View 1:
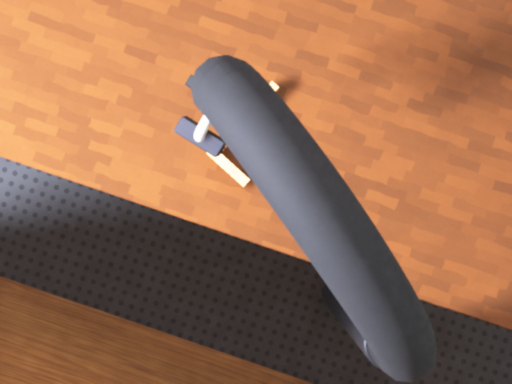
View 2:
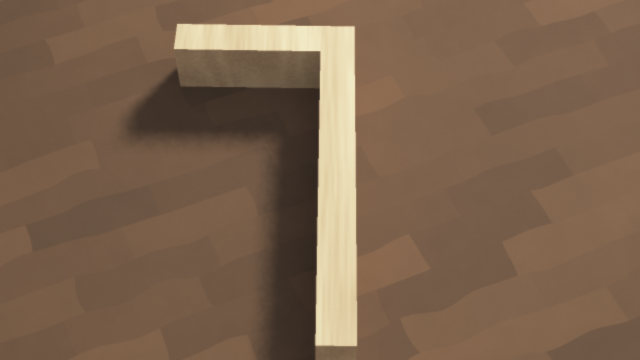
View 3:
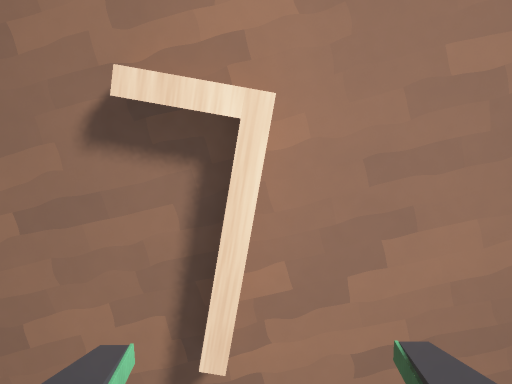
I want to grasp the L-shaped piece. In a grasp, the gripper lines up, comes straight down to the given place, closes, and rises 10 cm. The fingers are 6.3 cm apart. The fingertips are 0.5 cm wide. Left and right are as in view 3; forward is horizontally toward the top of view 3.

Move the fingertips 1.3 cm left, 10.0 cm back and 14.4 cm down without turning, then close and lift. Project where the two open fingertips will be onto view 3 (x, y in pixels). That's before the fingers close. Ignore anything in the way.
(189, 368) and (290, 367)

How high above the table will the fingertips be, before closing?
1.0 cm

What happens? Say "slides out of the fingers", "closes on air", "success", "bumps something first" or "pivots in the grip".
closes on air
